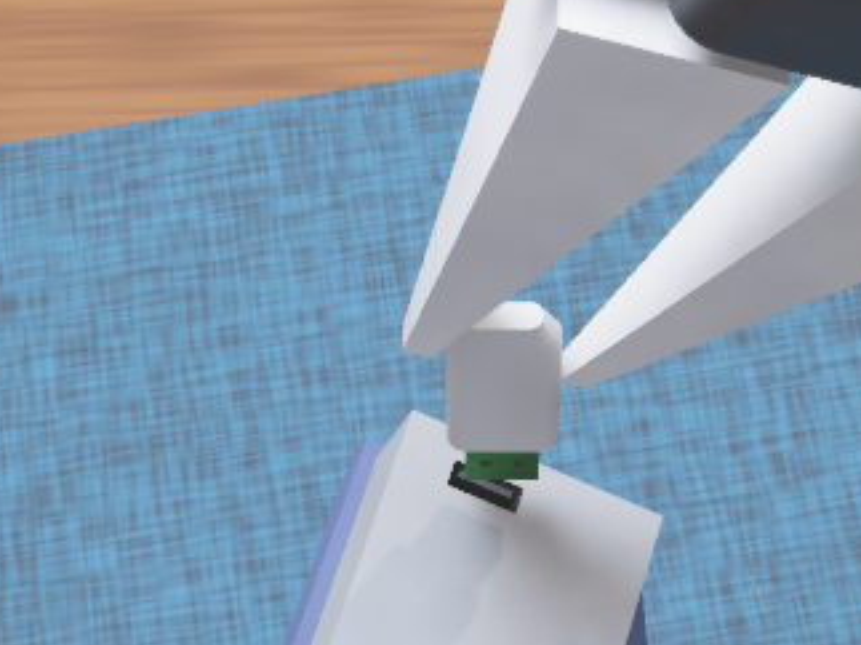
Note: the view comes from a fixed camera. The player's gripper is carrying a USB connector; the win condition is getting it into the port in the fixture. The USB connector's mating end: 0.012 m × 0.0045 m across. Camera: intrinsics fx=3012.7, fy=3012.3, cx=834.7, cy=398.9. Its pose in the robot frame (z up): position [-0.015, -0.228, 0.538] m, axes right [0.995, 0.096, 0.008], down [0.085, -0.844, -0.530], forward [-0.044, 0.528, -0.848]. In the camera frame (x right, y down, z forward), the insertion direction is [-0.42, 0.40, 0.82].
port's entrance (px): [485, 486]
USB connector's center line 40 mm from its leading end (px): [503, 344]
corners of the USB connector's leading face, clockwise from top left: [465, 457], [538, 456], [538, 480], [465, 481]
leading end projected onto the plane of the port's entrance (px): [485, 487]
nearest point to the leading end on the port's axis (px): [501, 468]
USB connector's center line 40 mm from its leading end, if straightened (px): [586, 369]

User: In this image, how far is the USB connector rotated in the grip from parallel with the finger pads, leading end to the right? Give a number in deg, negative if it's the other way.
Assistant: 23

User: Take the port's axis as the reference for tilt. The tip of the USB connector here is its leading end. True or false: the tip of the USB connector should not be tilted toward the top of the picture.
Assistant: False

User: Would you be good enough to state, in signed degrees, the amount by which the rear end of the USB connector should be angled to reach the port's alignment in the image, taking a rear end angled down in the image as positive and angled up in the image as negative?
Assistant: +4°

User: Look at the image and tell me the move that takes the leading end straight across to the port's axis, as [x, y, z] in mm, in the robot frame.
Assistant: [-0.1, 0.1, 0.0]

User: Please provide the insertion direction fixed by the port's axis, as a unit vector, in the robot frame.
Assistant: [-0.42, 0.05, -0.91]

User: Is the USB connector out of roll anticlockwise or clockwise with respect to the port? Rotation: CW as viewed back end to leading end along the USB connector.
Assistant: anticlockwise

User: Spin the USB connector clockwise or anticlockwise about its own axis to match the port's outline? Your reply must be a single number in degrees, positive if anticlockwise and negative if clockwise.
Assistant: -16

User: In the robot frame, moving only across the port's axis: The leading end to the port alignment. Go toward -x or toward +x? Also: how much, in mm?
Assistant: 0 mm

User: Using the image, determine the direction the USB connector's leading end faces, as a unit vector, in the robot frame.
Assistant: [-0.10, 0.02, -0.99]

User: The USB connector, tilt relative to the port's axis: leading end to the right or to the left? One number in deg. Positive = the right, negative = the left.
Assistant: 19

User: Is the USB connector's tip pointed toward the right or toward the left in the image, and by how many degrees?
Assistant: Toward the right, 19°

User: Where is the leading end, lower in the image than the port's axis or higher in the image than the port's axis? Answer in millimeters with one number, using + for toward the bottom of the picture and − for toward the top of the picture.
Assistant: 0
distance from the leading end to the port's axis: 0 mm
